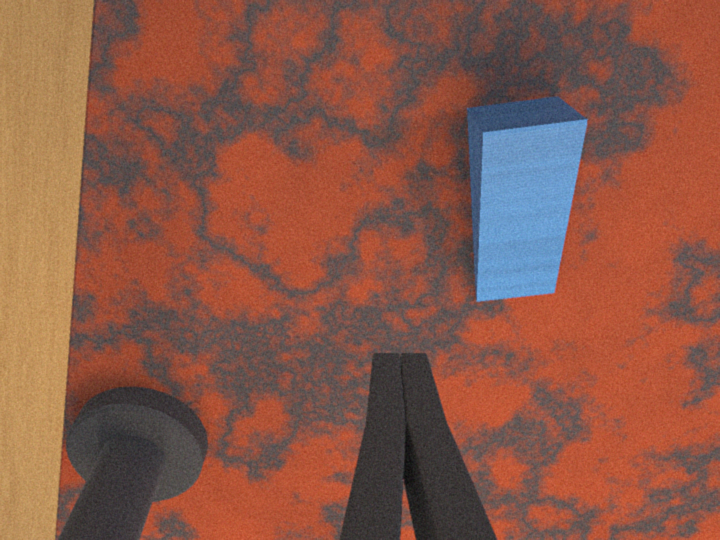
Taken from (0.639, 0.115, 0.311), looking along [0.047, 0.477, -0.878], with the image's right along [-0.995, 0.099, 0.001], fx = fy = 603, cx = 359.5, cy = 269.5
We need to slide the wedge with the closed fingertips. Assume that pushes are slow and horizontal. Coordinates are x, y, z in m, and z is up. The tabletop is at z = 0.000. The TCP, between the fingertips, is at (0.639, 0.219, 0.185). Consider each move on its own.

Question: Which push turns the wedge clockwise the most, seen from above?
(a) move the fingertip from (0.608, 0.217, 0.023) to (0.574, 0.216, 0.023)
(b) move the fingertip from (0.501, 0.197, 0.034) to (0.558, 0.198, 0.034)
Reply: (a)

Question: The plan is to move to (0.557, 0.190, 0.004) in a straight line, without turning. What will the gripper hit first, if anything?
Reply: The wedge

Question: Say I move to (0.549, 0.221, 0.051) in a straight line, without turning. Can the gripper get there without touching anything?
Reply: Yes.

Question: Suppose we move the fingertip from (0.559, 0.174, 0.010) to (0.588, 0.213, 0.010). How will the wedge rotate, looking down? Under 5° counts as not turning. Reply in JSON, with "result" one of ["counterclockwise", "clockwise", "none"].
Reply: {"result": "counterclockwise"}

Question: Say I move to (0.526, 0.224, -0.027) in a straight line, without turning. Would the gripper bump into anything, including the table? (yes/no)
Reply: yes

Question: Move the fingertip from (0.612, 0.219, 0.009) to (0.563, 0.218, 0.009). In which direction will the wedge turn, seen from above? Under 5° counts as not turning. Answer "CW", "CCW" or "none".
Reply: CW

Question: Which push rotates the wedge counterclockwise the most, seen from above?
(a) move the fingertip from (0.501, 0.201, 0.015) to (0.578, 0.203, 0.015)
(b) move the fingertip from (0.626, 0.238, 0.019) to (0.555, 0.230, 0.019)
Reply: (a)

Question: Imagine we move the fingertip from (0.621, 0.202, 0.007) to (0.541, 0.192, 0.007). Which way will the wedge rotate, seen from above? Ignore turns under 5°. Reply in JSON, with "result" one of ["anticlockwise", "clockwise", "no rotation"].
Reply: {"result": "clockwise"}

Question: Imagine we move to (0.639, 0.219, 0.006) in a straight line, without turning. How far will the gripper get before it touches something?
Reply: All the way

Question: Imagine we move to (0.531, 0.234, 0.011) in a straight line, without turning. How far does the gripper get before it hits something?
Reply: About 0.176 m

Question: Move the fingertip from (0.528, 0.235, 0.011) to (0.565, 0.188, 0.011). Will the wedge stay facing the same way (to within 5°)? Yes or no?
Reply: No

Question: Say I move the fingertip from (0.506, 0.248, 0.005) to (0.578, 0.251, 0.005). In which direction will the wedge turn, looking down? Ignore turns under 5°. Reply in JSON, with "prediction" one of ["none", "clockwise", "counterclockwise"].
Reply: {"prediction": "clockwise"}

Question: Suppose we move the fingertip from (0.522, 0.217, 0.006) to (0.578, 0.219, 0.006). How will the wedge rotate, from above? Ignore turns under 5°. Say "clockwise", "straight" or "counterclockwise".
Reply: counterclockwise
